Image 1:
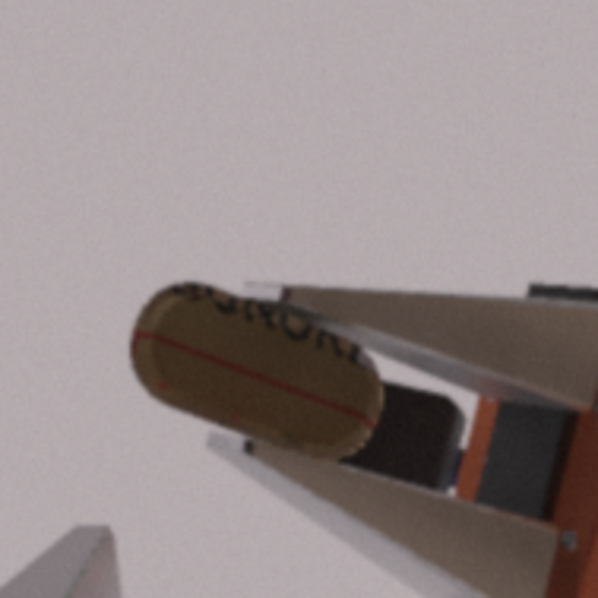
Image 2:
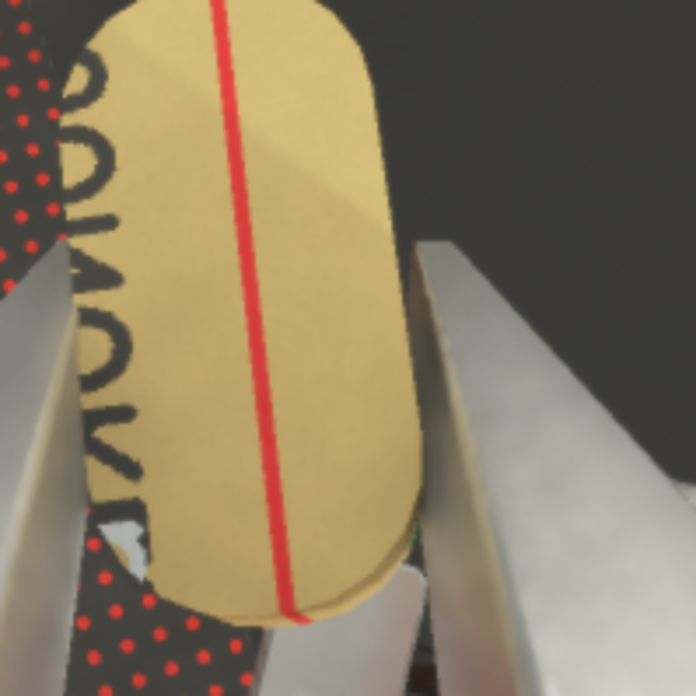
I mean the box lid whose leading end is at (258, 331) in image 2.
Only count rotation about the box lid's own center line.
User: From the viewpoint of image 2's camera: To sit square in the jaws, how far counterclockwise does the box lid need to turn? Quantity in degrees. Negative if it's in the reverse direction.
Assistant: -7
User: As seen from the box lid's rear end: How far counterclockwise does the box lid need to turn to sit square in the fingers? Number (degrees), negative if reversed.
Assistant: -7
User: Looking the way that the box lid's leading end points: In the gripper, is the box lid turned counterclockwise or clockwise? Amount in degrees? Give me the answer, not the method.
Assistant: Counterclockwise, 7°
